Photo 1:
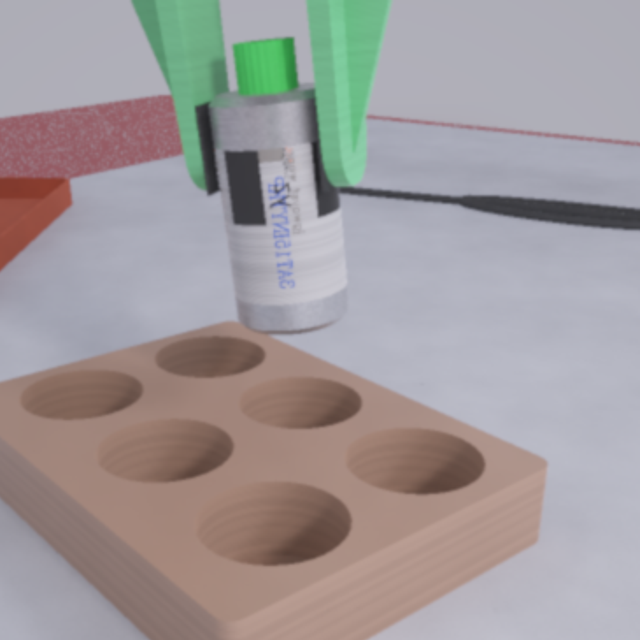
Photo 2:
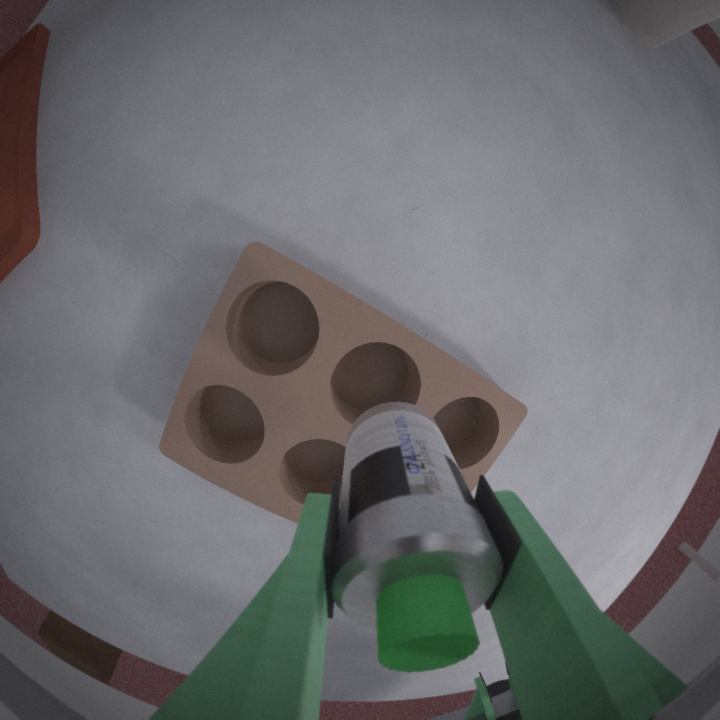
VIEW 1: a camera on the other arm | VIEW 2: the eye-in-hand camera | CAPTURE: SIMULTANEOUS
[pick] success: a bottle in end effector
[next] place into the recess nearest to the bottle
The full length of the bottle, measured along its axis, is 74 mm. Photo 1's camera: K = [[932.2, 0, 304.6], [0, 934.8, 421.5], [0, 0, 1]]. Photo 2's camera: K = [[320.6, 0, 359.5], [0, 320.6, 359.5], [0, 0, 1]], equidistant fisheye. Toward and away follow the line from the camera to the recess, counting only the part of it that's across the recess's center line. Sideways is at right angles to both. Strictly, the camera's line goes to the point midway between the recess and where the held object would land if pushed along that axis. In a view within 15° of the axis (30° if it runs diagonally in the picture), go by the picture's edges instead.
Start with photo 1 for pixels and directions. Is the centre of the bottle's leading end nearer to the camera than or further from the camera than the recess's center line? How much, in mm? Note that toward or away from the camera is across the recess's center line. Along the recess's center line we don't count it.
10.0 mm nearer

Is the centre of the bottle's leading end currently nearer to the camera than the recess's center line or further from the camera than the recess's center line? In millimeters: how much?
10.0 mm nearer

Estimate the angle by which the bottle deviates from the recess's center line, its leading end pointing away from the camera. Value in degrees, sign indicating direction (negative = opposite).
-2

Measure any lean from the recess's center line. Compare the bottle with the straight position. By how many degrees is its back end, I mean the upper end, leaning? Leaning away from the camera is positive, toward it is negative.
+2°

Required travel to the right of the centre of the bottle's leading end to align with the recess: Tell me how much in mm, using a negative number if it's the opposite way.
1.8

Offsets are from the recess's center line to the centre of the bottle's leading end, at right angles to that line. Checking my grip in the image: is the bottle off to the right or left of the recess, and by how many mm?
Left, 1.8 mm
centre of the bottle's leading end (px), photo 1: [294, 318]
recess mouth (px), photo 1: [300, 401]
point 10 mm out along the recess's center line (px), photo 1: [300, 371]
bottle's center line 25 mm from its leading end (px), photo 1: [284, 232]
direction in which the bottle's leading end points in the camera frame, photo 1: [0.10, 0.91, 0.41]
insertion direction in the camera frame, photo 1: [0.00, 0.90, 0.44]
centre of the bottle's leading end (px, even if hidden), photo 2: [393, 443]
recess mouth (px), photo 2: [376, 387]
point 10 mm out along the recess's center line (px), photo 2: [379, 395]
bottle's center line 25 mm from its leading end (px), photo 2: [401, 486]
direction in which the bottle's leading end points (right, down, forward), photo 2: [0.01, -0.23, 0.97]
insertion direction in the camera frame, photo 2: [-0.09, -0.22, 0.97]
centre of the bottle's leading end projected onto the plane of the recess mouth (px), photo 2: [379, 409]
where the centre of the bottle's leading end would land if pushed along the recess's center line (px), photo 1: [294, 415]
